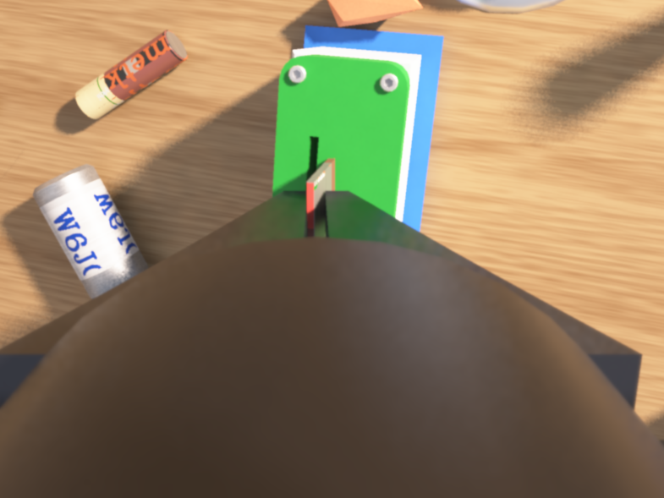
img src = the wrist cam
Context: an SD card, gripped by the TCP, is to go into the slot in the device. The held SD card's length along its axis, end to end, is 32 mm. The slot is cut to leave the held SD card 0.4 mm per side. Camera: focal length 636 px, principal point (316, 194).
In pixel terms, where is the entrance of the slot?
(311, 176)

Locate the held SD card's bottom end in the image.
(331, 197)

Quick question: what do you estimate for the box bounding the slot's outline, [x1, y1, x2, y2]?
[303, 135, 319, 216]

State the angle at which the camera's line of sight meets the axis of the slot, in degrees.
17.0°

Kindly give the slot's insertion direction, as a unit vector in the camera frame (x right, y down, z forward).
[0.19, -0.24, 0.95]

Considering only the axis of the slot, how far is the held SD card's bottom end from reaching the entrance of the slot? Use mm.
0.2 mm

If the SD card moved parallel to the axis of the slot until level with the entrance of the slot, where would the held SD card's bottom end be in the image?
(331, 196)

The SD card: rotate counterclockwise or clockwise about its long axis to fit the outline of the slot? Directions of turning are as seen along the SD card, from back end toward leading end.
clockwise

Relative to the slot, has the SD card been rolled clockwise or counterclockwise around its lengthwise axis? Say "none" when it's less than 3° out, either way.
counterclockwise

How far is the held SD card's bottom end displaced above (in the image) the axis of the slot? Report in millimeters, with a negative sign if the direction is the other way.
-6.1

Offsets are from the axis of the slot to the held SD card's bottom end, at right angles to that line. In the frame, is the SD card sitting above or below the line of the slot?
Below

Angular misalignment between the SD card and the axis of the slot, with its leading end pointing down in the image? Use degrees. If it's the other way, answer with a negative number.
0.0

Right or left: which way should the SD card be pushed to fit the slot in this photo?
It should be pushed to the left.
